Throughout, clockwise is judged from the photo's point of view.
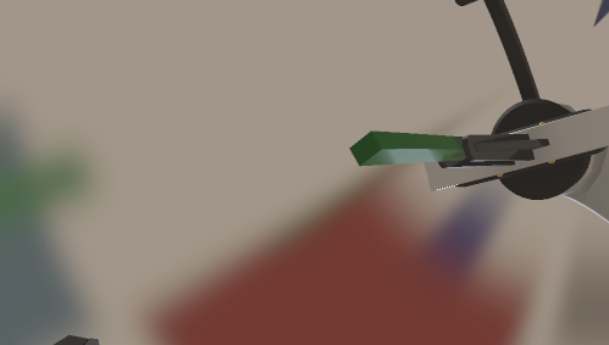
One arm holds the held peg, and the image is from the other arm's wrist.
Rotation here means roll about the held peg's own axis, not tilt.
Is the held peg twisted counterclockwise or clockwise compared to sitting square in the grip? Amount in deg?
19 deg counterclockwise

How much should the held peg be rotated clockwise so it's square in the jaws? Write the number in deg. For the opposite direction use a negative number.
19
